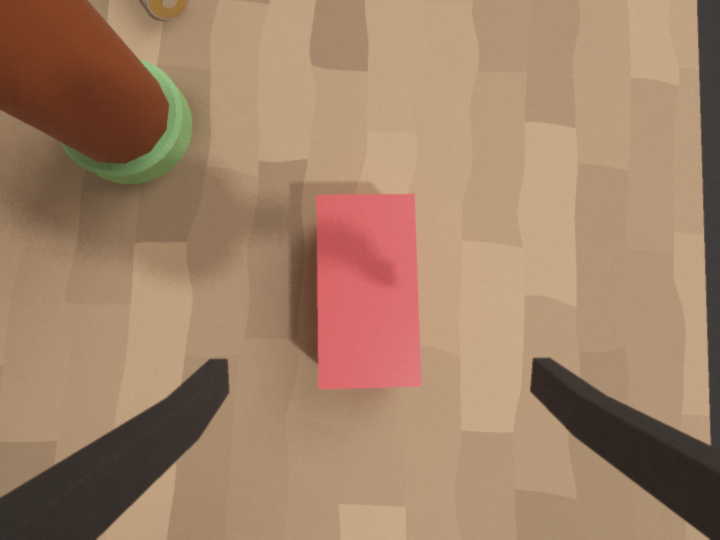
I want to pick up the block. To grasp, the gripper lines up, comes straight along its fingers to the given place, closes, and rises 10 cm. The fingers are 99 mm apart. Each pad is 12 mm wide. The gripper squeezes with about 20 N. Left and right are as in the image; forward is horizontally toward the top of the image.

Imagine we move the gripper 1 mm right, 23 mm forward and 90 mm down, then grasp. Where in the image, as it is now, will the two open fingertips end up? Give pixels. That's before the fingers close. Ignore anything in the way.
[283, 306] and [457, 306]

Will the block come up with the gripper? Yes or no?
No
